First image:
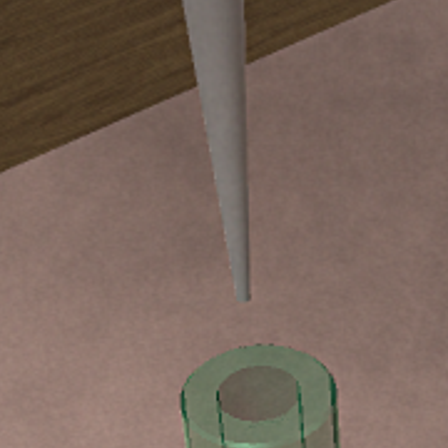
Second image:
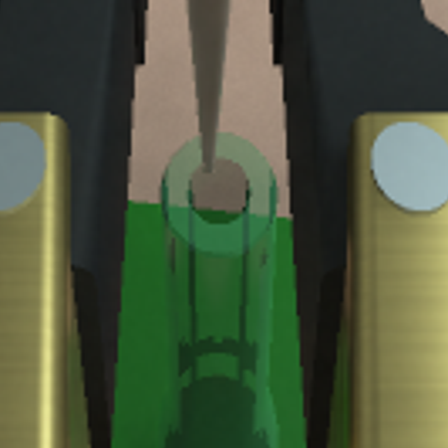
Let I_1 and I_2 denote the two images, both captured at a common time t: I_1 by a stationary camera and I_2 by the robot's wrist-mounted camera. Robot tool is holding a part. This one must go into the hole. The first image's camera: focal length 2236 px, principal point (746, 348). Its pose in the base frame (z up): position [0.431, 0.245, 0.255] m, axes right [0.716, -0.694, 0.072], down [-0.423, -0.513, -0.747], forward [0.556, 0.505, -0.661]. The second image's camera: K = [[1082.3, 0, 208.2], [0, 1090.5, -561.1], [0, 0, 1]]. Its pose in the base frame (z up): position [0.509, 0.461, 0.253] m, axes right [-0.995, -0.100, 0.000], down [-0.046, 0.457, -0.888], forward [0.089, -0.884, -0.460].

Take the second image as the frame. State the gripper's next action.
Shift the part 0.0013 m right and 0.0026 m away from the camera. Then push it straight in.
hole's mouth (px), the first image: (258, 393)
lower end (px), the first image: (243, 298)
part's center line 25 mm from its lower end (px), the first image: (221, 78)
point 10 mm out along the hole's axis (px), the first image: (250, 314)
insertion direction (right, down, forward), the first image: [-0.07, 0.75, 0.66]
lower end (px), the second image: (208, 167)
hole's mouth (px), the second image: (218, 190)
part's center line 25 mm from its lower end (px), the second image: (208, 32)
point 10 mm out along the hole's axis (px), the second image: (219, 142)
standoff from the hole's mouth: 0.0096 m
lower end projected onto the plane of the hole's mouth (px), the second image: (208, 212)
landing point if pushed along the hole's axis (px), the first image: (251, 374)
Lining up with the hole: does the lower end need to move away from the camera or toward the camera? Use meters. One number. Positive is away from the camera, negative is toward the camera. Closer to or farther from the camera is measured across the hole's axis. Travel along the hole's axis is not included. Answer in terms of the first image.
-0.0028
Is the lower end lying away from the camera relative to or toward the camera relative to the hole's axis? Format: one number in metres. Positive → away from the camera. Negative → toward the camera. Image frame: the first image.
0.0028
